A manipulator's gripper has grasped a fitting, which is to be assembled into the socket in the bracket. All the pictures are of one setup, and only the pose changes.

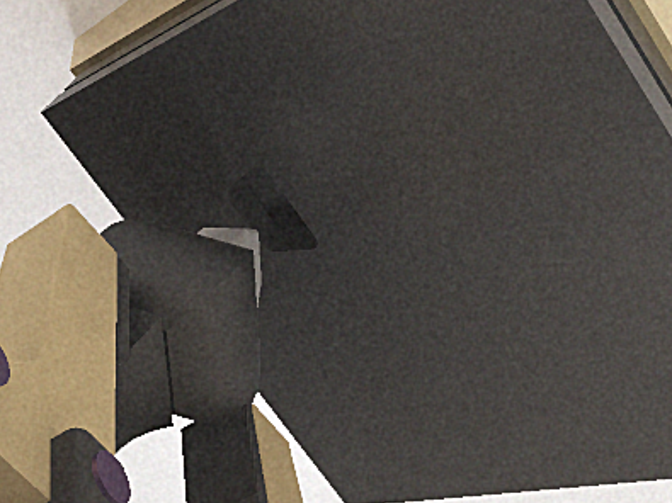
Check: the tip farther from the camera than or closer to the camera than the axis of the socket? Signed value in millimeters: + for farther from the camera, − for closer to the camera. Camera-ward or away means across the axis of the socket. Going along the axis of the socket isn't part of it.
-2
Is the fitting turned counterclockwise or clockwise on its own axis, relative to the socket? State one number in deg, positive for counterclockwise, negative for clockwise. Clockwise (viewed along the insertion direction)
-30
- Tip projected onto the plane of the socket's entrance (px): (273, 205)

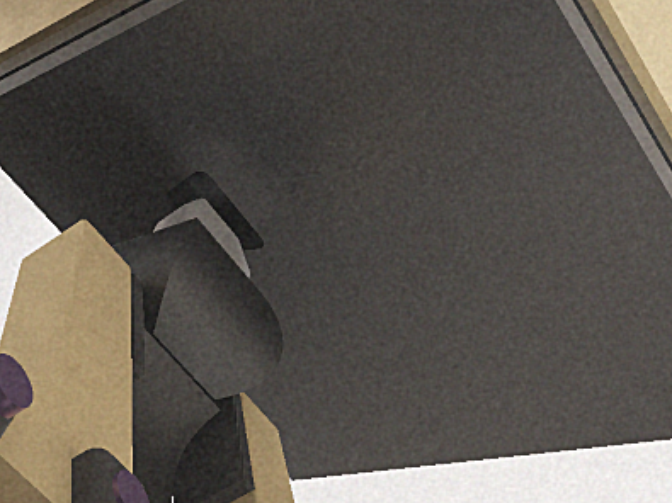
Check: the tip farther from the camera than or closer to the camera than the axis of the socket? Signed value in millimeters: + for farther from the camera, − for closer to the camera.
0
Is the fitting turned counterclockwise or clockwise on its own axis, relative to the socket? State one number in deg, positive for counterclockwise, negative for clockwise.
0
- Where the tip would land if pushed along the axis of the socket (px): (211, 216)

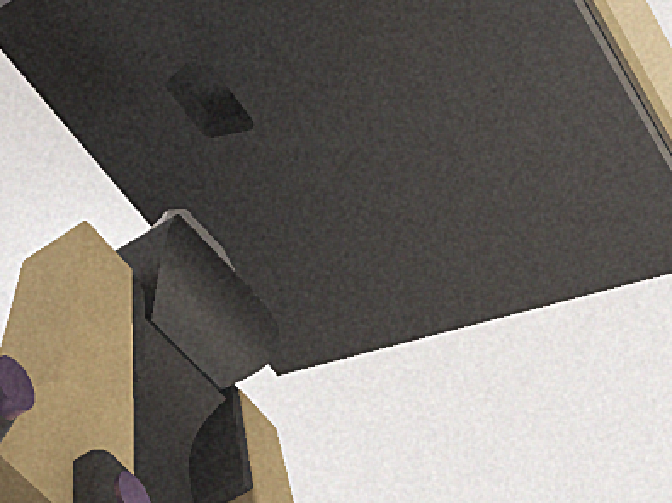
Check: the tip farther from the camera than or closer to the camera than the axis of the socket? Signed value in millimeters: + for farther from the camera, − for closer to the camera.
4
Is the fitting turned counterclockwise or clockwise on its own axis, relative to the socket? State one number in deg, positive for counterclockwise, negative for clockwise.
6
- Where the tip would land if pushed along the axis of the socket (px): (228, 131)

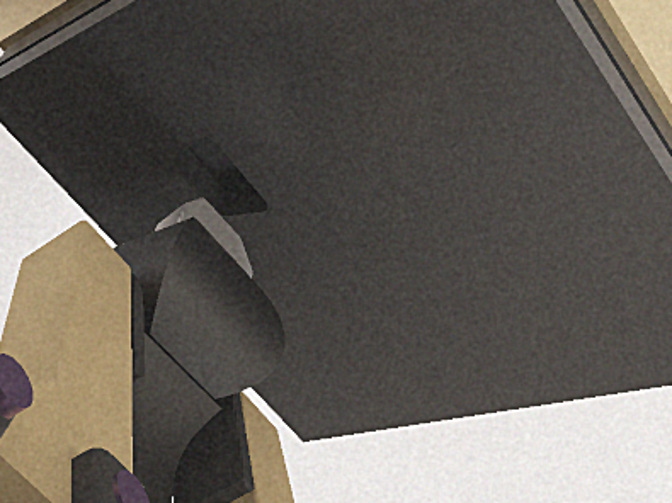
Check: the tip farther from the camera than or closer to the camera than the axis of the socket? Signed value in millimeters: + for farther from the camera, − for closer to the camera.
-2
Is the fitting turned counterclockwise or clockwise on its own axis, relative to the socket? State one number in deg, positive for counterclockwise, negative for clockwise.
1
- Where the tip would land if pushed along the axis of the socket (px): (228, 176)

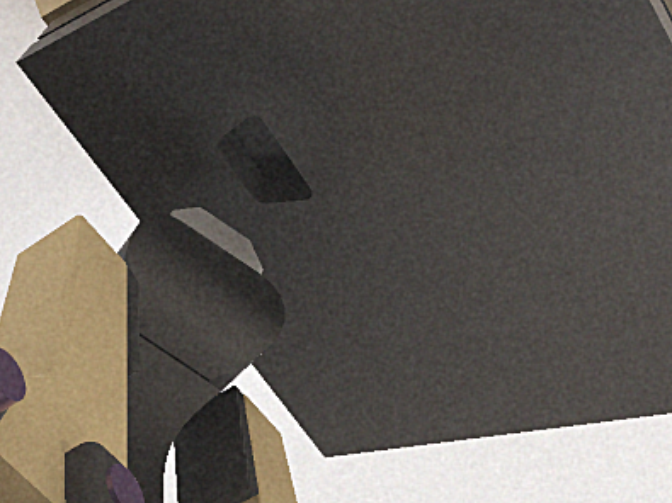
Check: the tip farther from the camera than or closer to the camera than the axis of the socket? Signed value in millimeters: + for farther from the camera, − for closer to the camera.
6
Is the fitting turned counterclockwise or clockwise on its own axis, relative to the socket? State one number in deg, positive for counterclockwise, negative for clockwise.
26
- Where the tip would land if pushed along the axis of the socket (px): (238, 187)

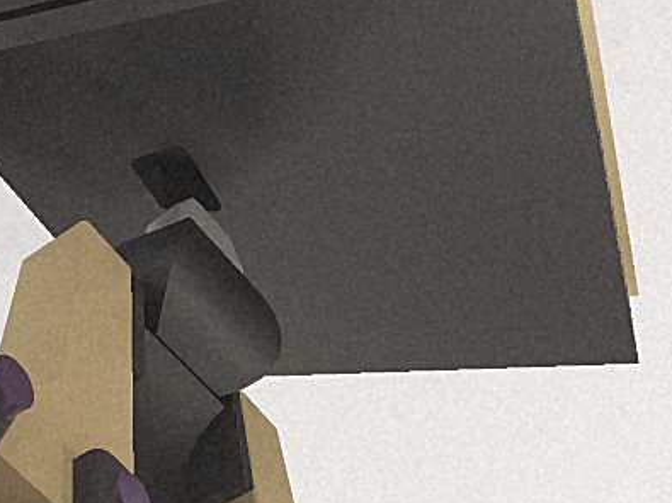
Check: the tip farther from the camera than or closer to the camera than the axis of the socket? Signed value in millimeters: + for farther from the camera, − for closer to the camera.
3
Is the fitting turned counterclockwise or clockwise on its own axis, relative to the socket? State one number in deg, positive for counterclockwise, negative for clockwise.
16
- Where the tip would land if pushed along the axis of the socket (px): (202, 199)
